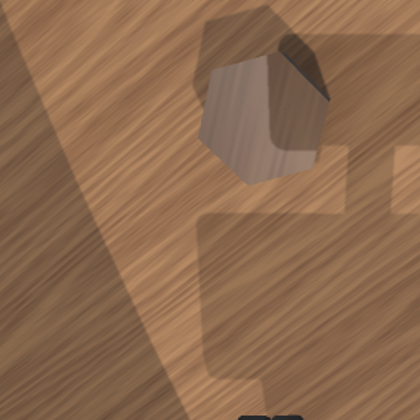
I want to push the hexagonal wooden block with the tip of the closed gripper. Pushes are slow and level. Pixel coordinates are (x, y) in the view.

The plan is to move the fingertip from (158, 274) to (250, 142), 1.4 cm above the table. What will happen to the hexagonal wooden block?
It slides along with almost no turn.
